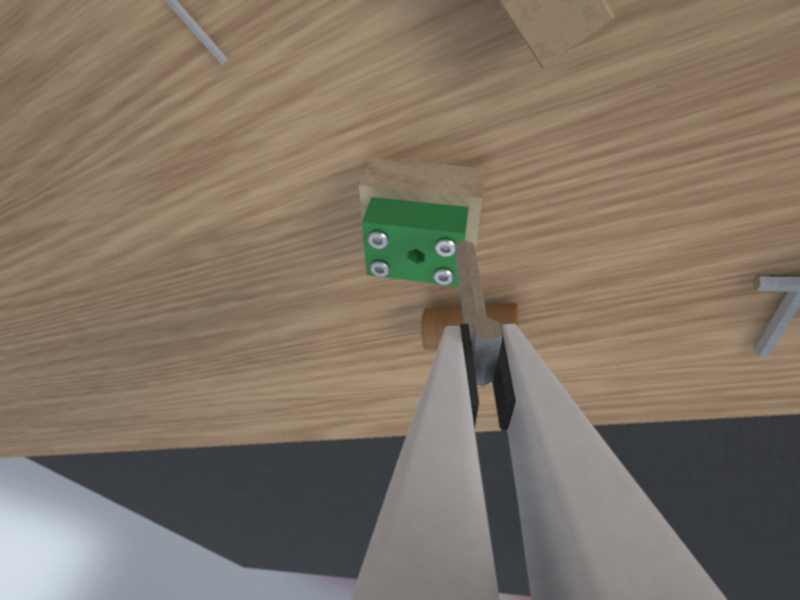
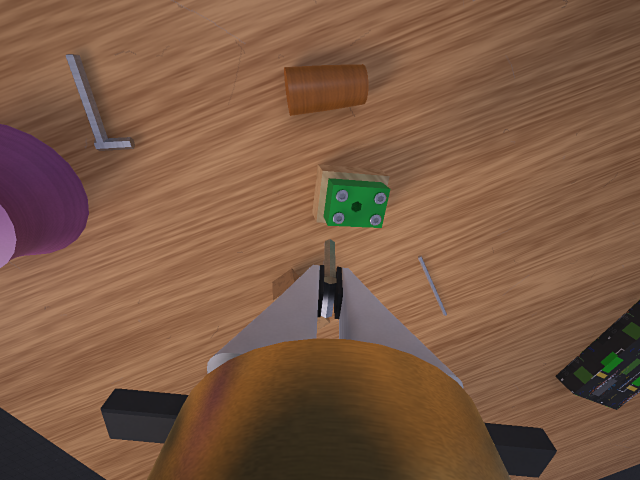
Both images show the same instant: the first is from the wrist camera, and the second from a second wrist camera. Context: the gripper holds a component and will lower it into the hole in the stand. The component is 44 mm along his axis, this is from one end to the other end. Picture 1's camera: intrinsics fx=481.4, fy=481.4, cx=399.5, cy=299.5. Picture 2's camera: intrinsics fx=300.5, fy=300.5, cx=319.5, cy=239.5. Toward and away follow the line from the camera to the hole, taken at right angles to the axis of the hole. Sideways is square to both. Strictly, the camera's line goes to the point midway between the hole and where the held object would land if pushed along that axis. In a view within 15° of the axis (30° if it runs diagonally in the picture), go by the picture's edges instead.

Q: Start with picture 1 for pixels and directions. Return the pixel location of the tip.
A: (464, 247)

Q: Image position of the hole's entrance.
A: (415, 256)

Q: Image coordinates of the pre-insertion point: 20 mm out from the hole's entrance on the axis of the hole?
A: (405, 300)

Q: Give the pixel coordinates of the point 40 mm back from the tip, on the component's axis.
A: (481, 364)

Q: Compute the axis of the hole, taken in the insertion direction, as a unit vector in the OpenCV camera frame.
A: [0.19, -0.73, 0.66]

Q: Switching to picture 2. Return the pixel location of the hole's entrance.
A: (356, 207)

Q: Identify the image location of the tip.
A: (329, 243)

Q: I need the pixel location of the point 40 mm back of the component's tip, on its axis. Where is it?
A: (329, 284)

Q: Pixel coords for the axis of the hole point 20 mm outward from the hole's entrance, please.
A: (367, 220)

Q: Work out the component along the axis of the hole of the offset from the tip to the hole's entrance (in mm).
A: 12.5 mm

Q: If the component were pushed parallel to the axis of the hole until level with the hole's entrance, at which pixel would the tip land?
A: (325, 234)

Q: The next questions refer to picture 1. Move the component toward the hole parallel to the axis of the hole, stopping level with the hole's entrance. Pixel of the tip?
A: (468, 220)

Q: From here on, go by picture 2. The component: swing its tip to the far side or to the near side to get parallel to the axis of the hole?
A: Near side

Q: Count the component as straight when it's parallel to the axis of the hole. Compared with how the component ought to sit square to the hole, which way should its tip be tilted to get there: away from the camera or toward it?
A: Toward it

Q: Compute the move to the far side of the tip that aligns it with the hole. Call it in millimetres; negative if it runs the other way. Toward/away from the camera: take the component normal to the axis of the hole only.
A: -4.6

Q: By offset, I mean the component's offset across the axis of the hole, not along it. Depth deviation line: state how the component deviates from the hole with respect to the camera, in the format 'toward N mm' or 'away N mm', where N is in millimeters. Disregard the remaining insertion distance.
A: away 4.6 mm

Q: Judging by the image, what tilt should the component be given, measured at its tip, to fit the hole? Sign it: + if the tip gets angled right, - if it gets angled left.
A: -9°

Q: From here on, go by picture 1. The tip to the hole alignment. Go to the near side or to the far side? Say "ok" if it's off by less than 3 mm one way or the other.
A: Far side

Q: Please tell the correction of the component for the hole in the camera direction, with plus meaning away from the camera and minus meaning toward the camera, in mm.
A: +19.2 mm
